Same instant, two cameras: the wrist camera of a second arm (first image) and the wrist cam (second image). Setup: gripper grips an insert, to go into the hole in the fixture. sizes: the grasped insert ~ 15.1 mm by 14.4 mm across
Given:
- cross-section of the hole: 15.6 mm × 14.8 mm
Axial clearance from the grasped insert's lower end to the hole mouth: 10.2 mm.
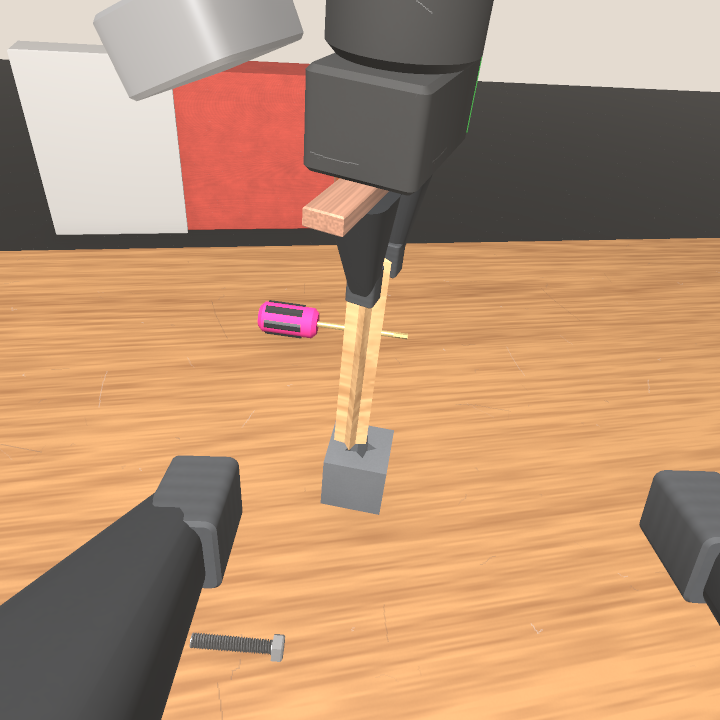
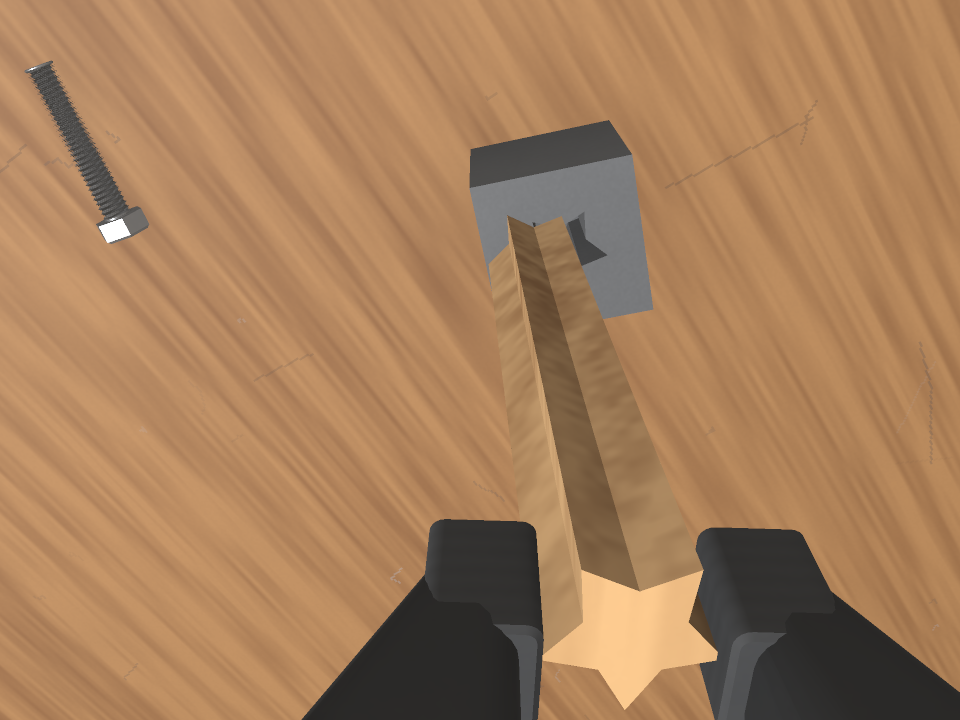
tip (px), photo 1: (350, 438)
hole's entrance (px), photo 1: (360, 445)
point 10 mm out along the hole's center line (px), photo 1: (361, 431)
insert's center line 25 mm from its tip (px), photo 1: (355, 398)
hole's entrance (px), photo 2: (564, 250)
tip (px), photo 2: (532, 251)
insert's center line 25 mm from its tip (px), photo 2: (546, 304)
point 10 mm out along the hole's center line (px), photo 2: (569, 269)
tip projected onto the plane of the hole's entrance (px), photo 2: (529, 233)
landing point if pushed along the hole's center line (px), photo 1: (348, 452)
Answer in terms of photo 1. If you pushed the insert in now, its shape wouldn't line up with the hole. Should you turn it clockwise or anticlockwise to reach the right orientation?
Turn it anticlockwise.
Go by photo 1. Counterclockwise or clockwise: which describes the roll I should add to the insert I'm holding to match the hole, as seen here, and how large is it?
Counterclockwise, 13.3°.
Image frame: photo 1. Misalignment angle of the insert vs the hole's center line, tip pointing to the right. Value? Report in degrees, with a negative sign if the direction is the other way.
-0.1
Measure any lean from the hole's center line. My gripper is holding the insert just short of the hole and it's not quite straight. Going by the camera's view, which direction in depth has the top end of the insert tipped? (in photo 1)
Away from the camera
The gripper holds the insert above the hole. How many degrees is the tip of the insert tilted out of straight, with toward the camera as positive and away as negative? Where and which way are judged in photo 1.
+1.7°
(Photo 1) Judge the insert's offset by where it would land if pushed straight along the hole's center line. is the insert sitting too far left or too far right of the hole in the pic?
too far left
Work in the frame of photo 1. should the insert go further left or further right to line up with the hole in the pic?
further right
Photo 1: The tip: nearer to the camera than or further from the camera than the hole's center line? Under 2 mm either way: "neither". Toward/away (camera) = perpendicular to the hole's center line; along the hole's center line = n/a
nearer
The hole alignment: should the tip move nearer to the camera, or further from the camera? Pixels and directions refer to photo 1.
further
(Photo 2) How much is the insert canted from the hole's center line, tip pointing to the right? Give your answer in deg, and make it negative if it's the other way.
-1.7
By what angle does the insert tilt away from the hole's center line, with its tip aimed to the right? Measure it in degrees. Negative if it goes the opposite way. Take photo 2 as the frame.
-1.7
